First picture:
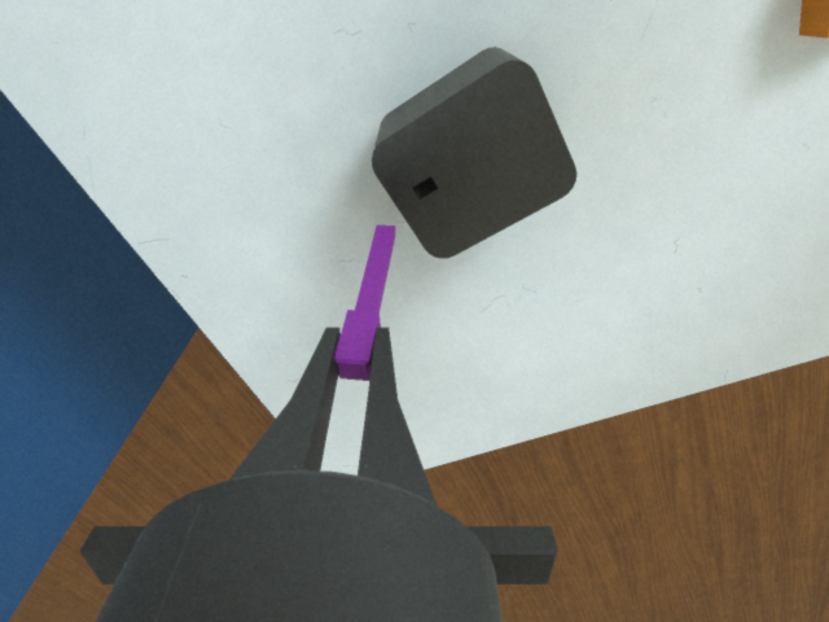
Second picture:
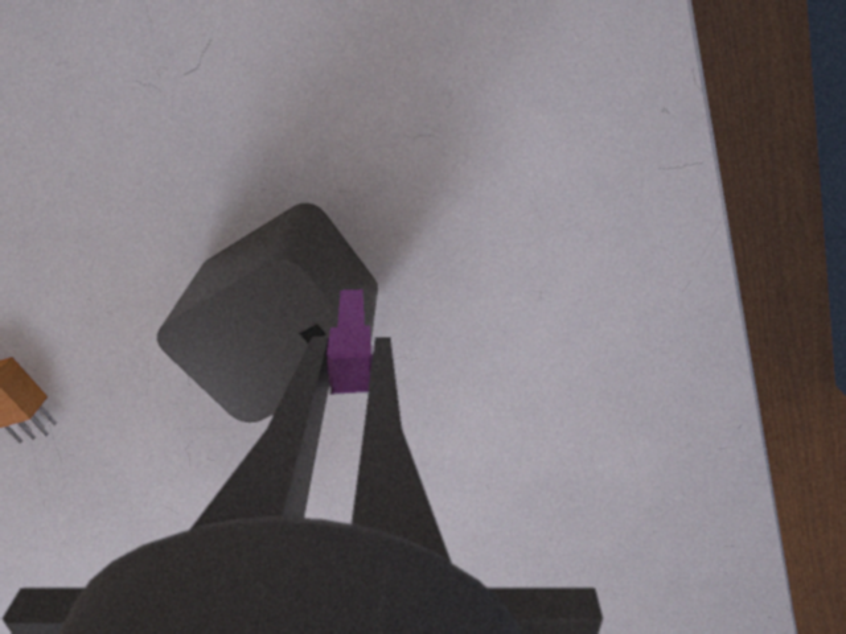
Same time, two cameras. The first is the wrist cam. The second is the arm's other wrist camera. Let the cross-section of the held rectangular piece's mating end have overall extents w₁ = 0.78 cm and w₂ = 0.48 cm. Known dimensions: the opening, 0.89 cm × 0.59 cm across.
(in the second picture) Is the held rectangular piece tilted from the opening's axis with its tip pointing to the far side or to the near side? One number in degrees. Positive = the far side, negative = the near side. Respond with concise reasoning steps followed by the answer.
If it were straight, the held rectangular piece would be seen about 32° from end-on
It's seen about 16° from end-on
Its rear end leans 32 - 16 = 16° to the near side, so its tip points to the far side
Final answer: 16
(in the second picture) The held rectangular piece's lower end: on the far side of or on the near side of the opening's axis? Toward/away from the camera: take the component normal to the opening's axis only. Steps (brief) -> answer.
The second picture: tip at [352, 296], opening at [312, 333]
The first picture: tip at [386, 229], opening at [425, 188]
Let g be the gap along the axis, d the offset away from the second picture's camera, and s the offset to the right in the second picture
s ≈ 10.6 mm
In the second picture it looks -16.5 mm out along the axis: 0.59 g + 0.81 d - 0.03 s = -16.5
In the first picture it looks 15.4 mm out along the axis: 0.33 g - 0.89 d - 0.33 s = 15.4
Solving: g = 1.1 mm, d = -20.8 mm
Final answer: Near side
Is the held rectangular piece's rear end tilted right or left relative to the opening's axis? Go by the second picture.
Right
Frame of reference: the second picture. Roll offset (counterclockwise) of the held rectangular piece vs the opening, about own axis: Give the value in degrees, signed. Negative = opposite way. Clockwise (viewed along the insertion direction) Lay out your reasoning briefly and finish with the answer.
Across its tip, its midline runs from [341, 296] to [362, 295]
Matched to the opening, that would run from [343, 302] to [361, 290]
So it's rolled about 32° clockwise
Final answer: -32
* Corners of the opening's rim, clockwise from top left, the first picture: [411, 187], [431, 176], [438, 188], [419, 200]
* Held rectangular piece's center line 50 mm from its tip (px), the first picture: [364, 321]
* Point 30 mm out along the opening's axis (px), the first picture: [427, 217]
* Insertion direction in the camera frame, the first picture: [0.00, -0.55, 0.83]
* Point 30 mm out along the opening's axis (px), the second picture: [298, 385]
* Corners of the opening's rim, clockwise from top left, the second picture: [298, 333], [317, 323], [326, 334], [308, 344]
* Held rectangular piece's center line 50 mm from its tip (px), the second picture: [351, 345]
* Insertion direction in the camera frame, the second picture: [0.00, -0.54, 0.84]
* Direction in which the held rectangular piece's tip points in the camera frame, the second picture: [-0.11, -0.30, 0.95]
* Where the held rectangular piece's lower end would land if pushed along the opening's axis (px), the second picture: [352, 294]
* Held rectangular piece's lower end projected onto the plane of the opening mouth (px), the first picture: [386, 228]
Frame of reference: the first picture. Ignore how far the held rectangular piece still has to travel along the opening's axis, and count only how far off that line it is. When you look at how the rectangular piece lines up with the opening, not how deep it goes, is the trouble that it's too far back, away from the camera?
Yes
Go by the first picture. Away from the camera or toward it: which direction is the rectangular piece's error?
Away from the camera.
